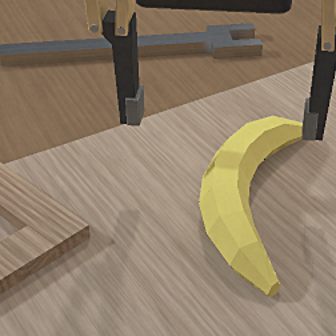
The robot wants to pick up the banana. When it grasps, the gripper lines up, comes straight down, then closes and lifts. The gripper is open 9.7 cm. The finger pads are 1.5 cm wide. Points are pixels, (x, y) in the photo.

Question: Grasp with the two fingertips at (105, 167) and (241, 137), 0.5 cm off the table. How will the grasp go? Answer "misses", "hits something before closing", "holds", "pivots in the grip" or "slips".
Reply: hits something before closing
